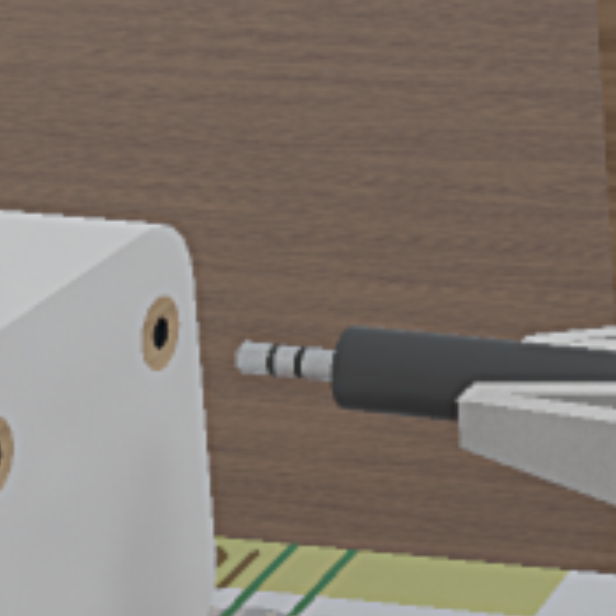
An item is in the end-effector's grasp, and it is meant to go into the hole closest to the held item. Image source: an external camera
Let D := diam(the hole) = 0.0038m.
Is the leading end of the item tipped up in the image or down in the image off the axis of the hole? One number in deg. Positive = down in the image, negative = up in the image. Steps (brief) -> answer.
Leading end at (241, 356)
30 mm back along its center line: (477, 380)
If it were straight, that would be at (477, 380)
The difference has a component of 0.0 px up in the image
At about 9.1 px/mm, that's 0.0 / 9.1 = 0.0 mm
Its tail end leans asin(0.0 / 30) = 0° that way
So: 0
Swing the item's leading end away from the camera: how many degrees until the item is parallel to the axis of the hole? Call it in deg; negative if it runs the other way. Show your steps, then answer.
Leading end at (241, 356)
30 mm back along its center line: (477, 380)
If it were straight, that would be at (477, 380)
The difference has a component of 0.0 px away from the camera
At about 3.6 px/mm, that's 0.0 / 3.6 = 0.0 mm
Its tail end leans asin(0.0 / 30) = 0° that way
So: 0
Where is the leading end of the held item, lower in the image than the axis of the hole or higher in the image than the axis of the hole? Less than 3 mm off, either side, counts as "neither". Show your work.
Leading end at (241, 356), hole at (160, 333)
Gap along the axis ≈ 10.4 mm
Pushed straight in, it lands at (161, 348)
Its miss has a component of 15.6 px down in the image
Scale that way ≈ 8.78 px/mm
Offset = 15.6 / 8.78 = 1.8 mm
So: neither
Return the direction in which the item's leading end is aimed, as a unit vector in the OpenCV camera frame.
[-0.94, -0.01, 0.35]
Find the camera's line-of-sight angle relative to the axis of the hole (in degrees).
61 degrees
